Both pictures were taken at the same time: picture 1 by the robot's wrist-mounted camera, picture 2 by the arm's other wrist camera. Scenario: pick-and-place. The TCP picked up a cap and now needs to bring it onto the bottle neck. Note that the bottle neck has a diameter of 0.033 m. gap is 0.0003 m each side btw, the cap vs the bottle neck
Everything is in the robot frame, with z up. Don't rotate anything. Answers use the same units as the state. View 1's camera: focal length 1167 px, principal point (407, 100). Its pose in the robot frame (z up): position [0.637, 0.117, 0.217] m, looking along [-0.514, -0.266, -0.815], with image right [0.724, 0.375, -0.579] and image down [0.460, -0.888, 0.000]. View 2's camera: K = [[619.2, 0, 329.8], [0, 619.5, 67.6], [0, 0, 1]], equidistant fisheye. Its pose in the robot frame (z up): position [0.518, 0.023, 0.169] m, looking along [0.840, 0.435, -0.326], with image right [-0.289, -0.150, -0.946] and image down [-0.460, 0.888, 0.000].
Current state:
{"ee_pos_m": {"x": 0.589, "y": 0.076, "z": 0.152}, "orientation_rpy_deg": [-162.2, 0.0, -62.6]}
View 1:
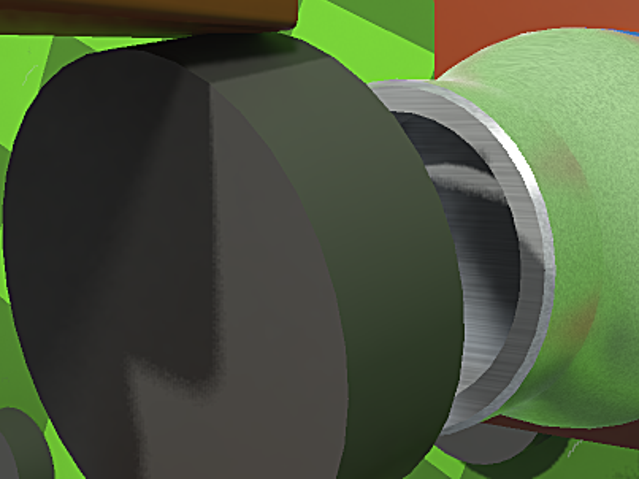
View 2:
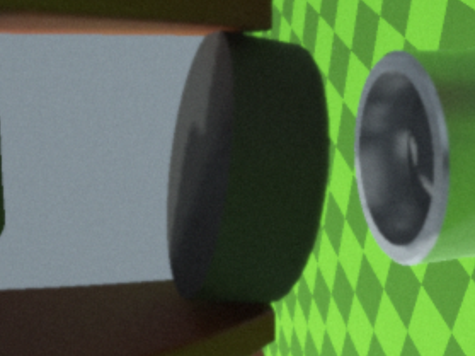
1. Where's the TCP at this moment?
{"x": 0.589, "y": 0.076, "z": 0.152}
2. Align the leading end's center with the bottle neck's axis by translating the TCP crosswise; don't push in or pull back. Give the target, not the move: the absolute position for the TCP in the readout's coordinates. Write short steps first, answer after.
Now at {"x": 0.589, "y": 0.076, "z": 0.152}
Move by {"x": -0.001, "y": -0.002, "z": 0.000}
x: 0.589 - 0.001 = 0.588
y: 0.076 - 0.002 = 0.074
z: 0.152 + 0.000 = 0.152
Final answer: {"x": 0.588, "y": 0.074, "z": 0.152}
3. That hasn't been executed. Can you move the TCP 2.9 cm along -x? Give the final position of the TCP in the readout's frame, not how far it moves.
{"x": 0.560, "y": 0.076, "z": 0.152}
